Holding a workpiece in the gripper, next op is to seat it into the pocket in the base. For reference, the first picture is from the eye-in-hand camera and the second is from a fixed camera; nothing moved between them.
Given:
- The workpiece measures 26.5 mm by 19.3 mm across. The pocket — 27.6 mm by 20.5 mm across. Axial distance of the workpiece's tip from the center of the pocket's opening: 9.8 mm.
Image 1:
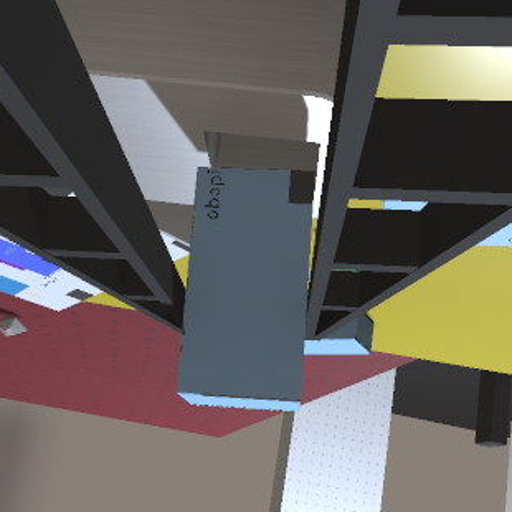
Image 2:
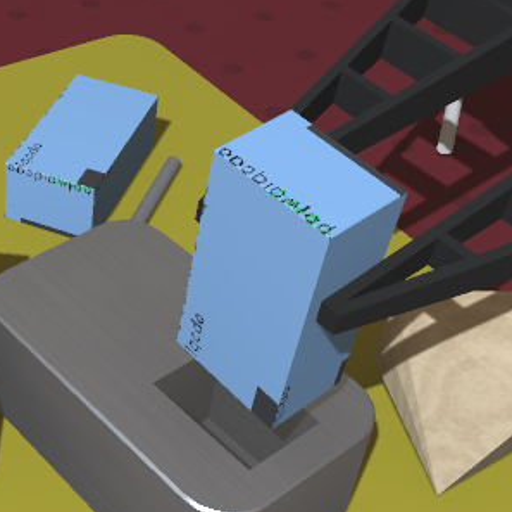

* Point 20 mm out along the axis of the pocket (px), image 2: [249, 332]
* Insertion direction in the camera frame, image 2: [-0.02, 0.79, 0.61]
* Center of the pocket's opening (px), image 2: [235, 402]
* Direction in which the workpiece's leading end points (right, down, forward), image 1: [0.07, -0.99, 0.14]
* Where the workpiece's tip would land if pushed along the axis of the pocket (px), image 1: [263, 154]
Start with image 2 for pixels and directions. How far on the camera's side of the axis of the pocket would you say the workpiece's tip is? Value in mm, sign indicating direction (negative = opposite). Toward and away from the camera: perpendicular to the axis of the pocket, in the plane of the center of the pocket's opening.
-2.8
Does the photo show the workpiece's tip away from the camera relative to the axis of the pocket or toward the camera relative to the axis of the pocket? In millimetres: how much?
Away, 2.8 mm
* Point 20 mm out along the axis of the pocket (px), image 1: [250, 236]
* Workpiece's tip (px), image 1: [257, 190]
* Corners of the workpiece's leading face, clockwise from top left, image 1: [197, 166], [315, 170], [310, 211], [208, 207]
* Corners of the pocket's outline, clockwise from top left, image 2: [152, 383], [222, 342], [320, 422], [249, 470]
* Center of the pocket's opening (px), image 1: [262, 163]
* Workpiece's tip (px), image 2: [256, 362]
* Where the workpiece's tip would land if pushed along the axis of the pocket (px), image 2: [249, 395]
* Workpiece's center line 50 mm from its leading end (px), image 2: [307, 177]
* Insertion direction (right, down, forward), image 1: [0.16, -0.97, 0.18]
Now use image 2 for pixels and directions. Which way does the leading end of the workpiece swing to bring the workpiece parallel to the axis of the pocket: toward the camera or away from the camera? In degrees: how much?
Toward, 5°
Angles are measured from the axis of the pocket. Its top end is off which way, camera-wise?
Toward the camera.
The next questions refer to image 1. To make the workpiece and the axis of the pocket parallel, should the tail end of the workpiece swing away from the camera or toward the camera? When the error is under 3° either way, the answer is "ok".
ok
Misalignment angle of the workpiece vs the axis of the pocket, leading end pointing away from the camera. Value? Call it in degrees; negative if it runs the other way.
-2
